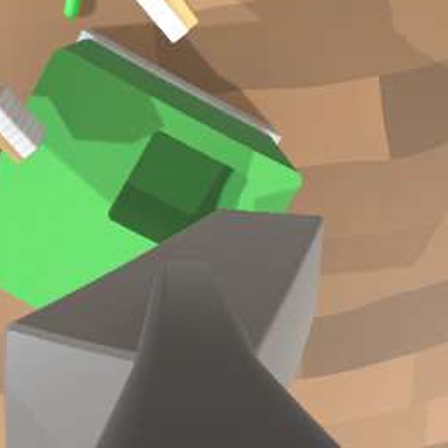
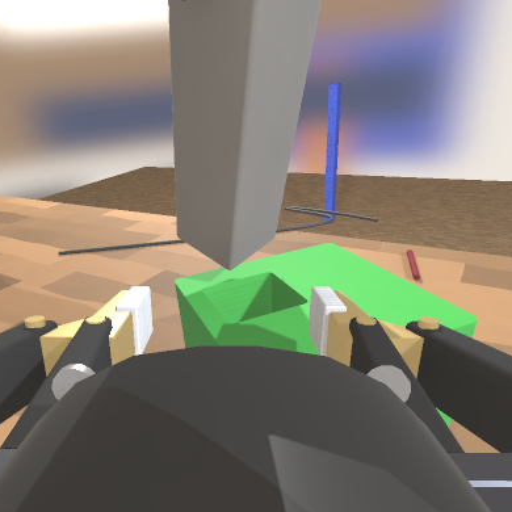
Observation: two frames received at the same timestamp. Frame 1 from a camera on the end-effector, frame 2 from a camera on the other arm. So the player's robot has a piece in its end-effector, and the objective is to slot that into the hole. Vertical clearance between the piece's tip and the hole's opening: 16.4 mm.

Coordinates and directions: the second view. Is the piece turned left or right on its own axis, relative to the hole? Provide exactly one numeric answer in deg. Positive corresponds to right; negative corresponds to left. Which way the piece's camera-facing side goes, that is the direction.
+27

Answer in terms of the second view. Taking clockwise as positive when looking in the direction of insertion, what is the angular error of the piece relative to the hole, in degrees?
-27°

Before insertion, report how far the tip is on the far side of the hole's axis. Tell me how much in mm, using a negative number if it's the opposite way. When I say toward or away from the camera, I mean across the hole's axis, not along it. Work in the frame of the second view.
+33

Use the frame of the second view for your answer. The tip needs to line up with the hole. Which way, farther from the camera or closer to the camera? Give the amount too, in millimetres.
33 mm closer

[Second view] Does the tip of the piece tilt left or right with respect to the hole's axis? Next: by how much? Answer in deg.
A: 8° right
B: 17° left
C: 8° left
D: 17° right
C

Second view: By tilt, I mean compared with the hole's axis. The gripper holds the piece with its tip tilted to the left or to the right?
The tip is tilted to the left.

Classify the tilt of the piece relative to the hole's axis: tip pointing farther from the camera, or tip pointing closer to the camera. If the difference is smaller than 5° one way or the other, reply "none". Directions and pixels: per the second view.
Farther
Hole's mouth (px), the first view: (177, 198)
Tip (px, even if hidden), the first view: (265, 263)
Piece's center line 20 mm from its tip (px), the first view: (254, 279)
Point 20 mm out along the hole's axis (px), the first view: (178, 217)
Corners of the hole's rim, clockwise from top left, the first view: (156, 128), (250, 177), (198, 263), (105, 217)
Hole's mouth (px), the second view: (252, 295)
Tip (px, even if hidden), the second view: (226, 237)
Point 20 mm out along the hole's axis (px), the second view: (249, 253)
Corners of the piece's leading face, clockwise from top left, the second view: (178, 237), (223, 208), (273, 237), (229, 270)
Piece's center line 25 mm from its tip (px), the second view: (229, 194)
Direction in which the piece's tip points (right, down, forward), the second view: [-0.06, 0.64, 0.76]
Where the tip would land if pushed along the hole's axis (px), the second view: (228, 267)
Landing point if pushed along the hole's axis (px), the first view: (259, 245)

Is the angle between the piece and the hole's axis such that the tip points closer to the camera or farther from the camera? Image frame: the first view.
Farther

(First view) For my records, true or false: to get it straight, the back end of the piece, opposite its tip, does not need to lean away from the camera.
False
